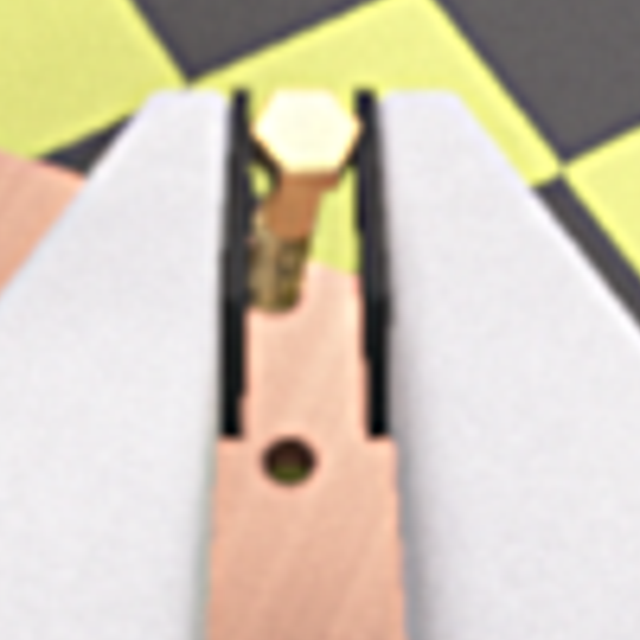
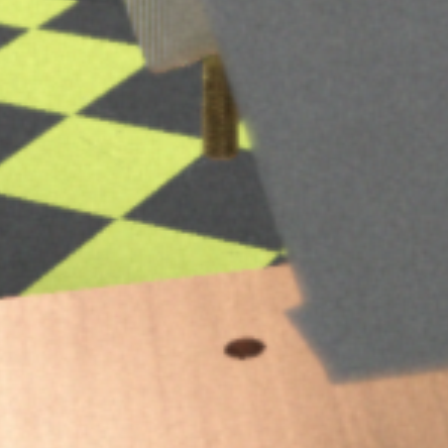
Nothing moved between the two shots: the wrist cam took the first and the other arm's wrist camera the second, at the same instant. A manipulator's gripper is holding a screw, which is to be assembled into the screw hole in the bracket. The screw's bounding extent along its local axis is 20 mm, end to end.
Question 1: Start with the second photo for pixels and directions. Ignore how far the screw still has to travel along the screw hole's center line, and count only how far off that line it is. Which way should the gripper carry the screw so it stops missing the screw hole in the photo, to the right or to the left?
It should carry it to the right.
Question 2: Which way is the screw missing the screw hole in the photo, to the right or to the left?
It's missing it to the left.
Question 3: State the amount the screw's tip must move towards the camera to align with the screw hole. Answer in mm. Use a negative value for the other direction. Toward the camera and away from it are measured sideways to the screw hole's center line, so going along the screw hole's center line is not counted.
-0.5
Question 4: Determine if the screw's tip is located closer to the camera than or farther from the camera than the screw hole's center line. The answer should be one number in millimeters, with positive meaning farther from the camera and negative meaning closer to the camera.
-0.5
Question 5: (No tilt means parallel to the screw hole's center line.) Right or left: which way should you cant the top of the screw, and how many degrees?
Left, 6.2 degrees
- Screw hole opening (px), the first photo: (288, 461)
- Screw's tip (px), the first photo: (274, 294)
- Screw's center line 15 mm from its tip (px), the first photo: (298, 170)
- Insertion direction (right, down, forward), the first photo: [0.00, 0.61, 0.79]
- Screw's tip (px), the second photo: (219, 152)
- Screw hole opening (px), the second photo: (244, 348)
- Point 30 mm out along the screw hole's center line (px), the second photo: (221, 94)
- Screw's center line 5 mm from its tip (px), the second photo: (221, 107)
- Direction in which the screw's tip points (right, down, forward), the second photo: [-0.03, 0.90, 0.44]
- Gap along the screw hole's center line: 23.8 mm
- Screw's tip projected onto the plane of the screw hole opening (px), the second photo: (238, 351)
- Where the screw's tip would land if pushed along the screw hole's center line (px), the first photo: (278, 463)
